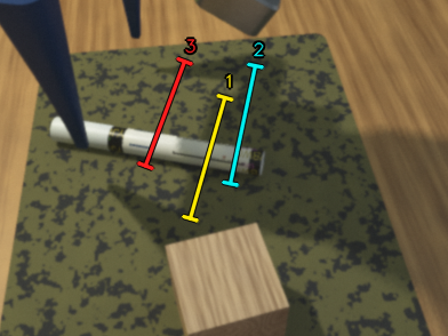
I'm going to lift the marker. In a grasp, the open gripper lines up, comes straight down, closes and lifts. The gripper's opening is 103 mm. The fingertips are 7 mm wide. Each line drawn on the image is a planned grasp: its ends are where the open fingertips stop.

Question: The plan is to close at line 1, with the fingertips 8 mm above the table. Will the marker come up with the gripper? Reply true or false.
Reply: true
